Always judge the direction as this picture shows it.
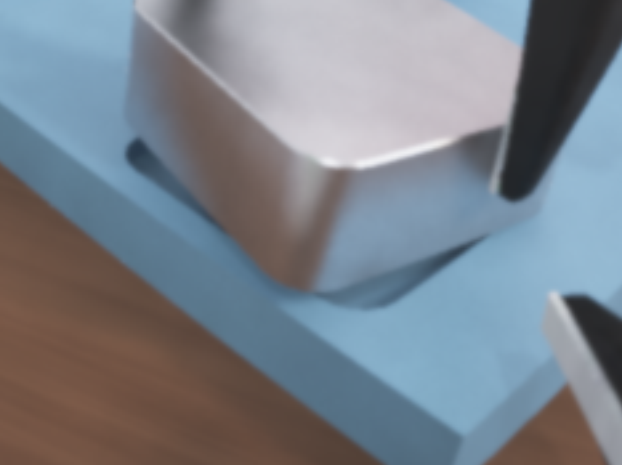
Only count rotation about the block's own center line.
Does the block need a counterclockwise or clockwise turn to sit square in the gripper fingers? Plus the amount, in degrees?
Counterclockwise, 11°
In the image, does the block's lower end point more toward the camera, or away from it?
Away
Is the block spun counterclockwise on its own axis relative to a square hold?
No
